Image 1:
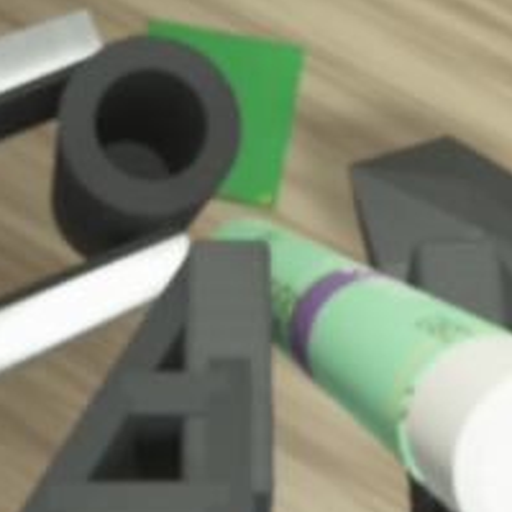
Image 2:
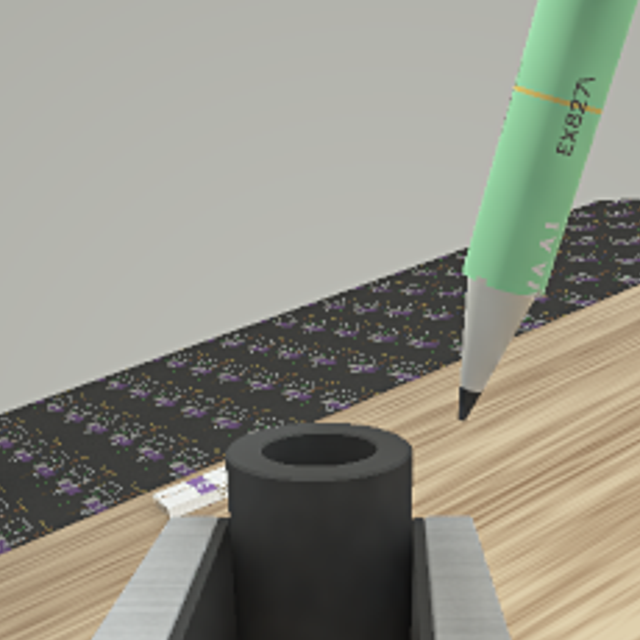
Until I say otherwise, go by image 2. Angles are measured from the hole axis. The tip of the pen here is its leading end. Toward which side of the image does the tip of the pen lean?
Left

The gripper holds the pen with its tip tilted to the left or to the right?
The tip is tilted to the left.

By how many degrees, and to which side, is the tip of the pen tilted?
14° to the left

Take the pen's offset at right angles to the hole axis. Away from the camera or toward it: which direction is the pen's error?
Away from the camera.

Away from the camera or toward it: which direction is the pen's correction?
Toward the camera.

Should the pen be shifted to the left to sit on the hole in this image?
Yes

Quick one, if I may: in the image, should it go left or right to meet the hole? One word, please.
left

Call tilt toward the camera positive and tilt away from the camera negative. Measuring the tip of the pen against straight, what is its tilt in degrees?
-5°

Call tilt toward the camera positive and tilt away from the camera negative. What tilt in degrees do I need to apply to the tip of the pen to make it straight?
+5°

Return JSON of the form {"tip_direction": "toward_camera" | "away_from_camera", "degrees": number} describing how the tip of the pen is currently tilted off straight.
{"tip_direction": "away_from_camera", "degrees": 5}
